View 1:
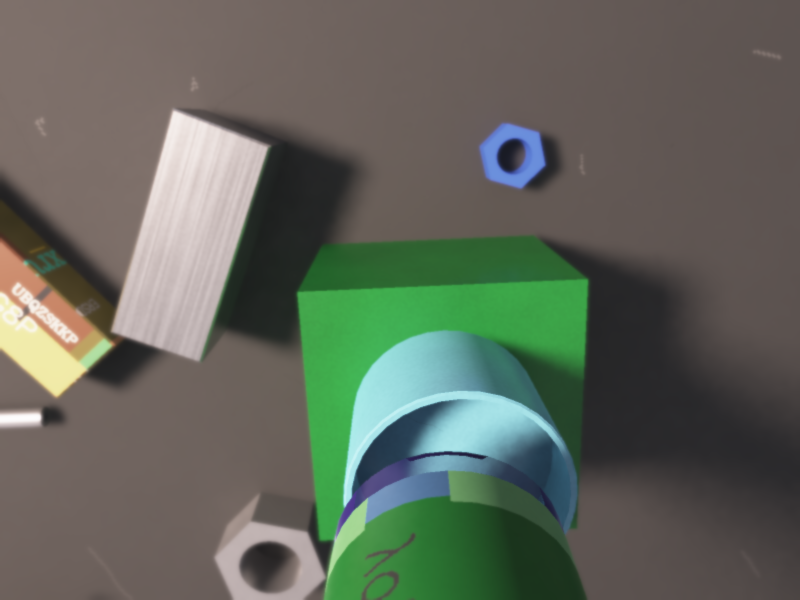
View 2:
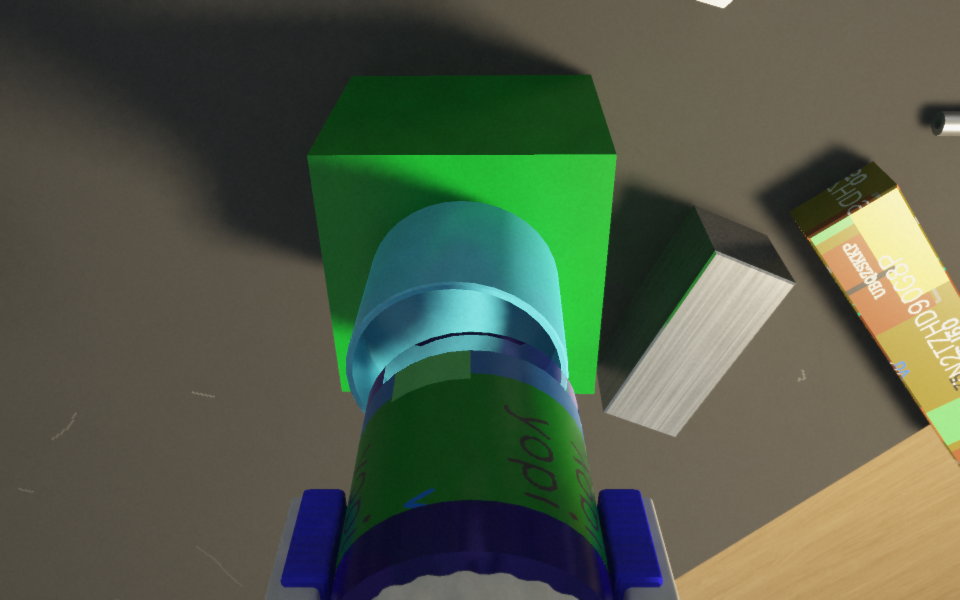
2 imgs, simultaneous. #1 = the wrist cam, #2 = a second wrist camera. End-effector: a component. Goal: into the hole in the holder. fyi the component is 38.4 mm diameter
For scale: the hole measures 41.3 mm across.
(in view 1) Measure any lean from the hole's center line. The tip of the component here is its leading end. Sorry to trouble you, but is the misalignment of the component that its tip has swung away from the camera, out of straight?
No

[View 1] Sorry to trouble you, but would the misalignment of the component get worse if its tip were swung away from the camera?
No

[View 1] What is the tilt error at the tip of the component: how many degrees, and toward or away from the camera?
2° toward the camera

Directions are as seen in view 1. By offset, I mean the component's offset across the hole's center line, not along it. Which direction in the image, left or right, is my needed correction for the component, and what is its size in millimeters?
Right, 3.5 mm

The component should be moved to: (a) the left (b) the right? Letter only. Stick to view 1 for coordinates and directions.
b

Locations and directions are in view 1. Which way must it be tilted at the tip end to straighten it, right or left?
left

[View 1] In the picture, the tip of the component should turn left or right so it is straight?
left
